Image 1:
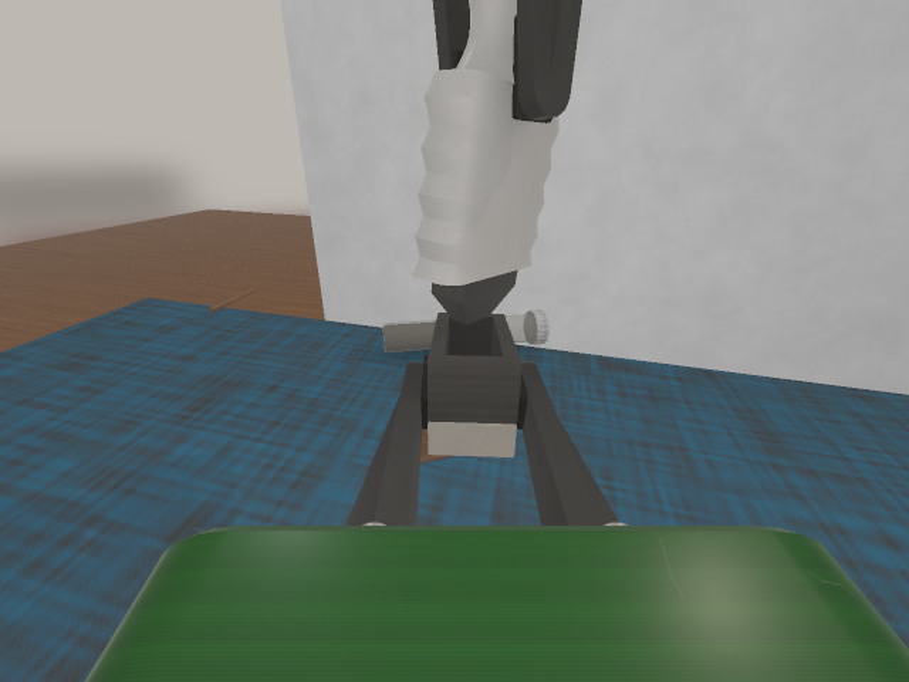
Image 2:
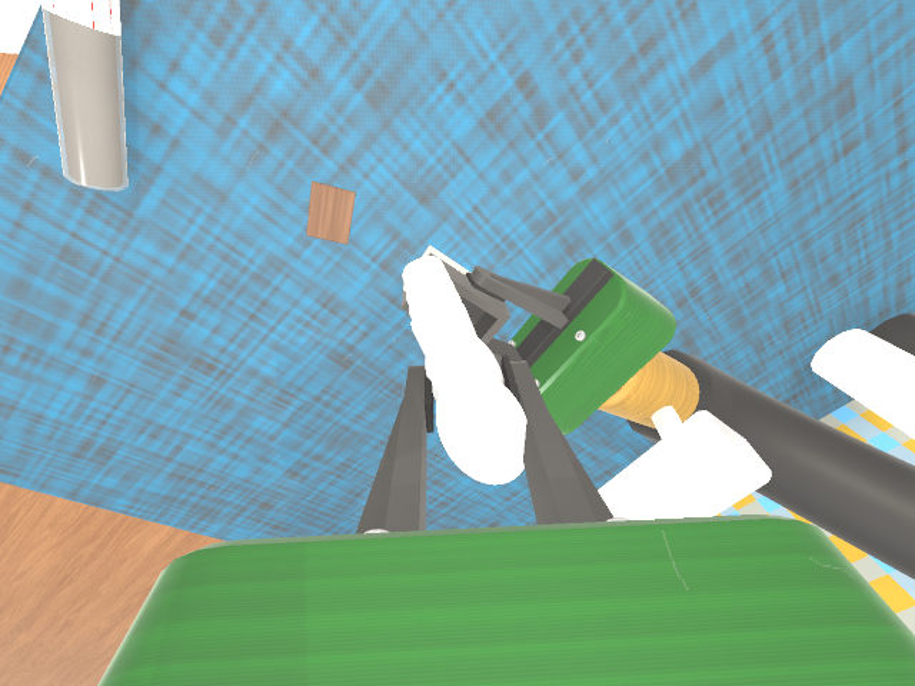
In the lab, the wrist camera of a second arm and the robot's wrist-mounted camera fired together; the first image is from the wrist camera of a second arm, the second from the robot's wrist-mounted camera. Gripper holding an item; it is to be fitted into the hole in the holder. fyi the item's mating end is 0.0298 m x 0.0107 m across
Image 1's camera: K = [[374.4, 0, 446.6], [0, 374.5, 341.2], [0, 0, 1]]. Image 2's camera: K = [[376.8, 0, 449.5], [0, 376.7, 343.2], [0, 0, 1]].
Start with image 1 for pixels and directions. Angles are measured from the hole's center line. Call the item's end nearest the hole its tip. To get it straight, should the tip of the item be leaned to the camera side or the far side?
Lean it 3° to the camera side.
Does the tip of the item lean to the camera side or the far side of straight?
It leans to the far side, by 3°.
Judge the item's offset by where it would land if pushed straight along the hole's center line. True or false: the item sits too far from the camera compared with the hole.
True
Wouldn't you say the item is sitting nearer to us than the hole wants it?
No
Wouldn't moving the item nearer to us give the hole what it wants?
Yes
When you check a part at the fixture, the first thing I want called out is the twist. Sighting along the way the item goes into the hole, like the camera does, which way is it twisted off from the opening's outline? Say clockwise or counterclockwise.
clockwise
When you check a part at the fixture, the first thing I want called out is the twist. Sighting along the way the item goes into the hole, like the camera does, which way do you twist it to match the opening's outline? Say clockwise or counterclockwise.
counterclockwise
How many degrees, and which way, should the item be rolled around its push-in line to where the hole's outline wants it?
34° counterclockwise.
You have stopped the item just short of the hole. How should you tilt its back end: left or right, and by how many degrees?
Left, 6°
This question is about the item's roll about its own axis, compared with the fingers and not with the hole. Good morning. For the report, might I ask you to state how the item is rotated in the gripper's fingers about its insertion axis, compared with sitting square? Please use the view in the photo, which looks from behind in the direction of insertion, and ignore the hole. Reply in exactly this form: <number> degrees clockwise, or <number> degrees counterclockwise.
20 degrees counterclockwise
